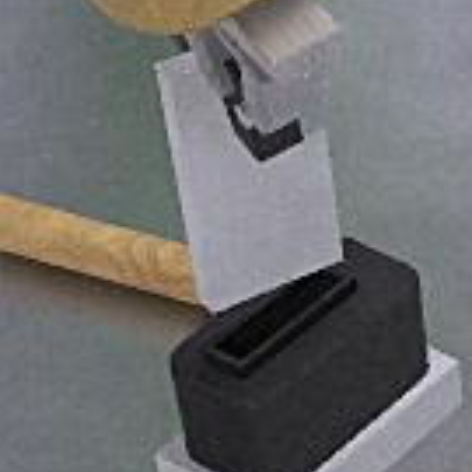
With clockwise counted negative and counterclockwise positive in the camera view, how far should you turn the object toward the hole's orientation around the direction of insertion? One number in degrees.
+20.6°
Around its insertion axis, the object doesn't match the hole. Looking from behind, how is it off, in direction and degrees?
Clockwise by 20.6°
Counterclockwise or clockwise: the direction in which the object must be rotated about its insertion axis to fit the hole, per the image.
counterclockwise
